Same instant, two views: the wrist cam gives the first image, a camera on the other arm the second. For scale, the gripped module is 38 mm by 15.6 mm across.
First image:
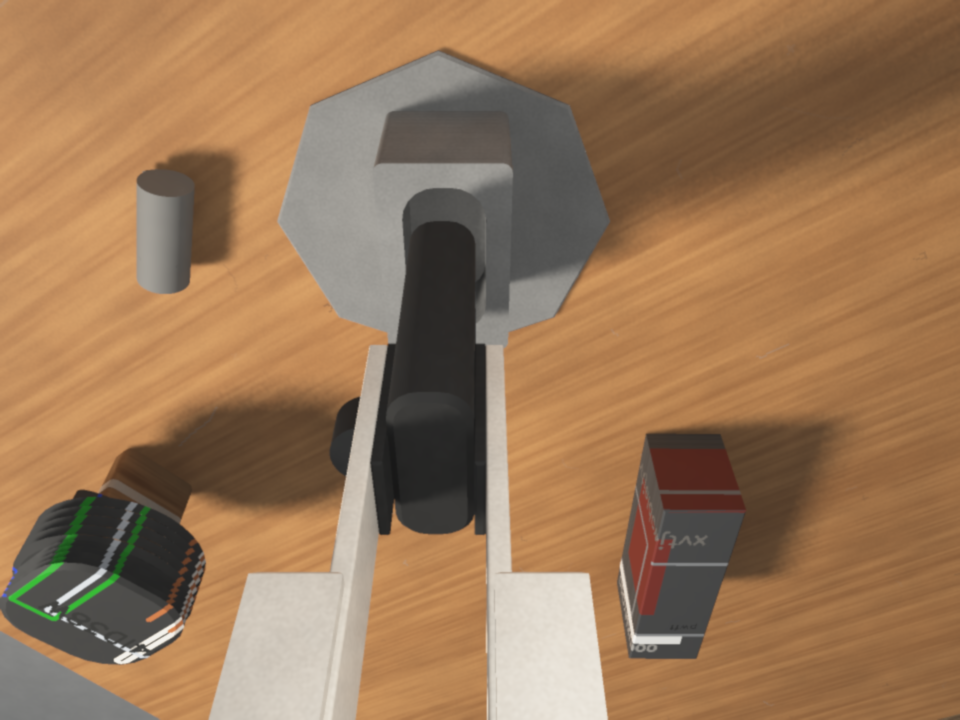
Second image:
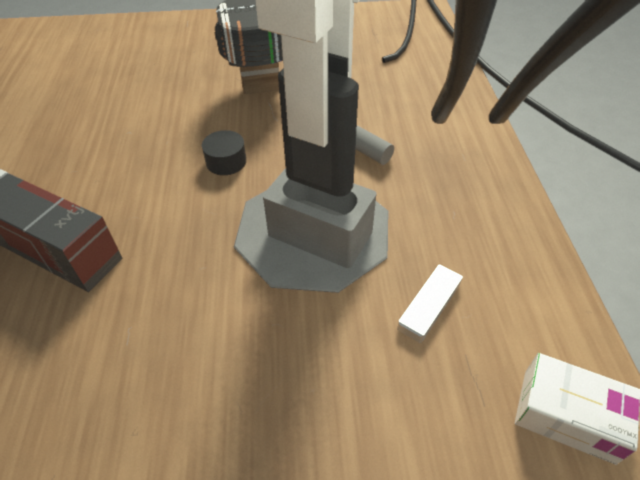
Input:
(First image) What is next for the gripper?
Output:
It's lined up and straight, so guide it straight in.
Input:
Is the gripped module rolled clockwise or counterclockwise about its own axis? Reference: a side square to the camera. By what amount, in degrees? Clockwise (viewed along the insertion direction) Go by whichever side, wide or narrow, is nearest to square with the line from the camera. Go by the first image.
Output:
Counterclockwise, 4.7 degrees
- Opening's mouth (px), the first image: (445, 264)
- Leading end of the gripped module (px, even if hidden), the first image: (444, 286)
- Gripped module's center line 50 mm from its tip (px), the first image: (435, 426)
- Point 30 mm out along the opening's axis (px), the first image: (441, 334)
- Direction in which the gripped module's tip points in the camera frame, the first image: [0.00, -0.63, 0.78]
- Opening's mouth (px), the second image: (319, 194)
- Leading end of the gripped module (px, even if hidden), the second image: (319, 180)
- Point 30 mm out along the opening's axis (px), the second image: (318, 152)
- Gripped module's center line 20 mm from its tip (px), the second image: (318, 152)
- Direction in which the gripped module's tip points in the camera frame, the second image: [0.01, 0.65, 0.76]
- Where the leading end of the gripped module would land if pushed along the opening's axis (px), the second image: (319, 194)
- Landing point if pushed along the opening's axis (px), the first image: (445, 264)
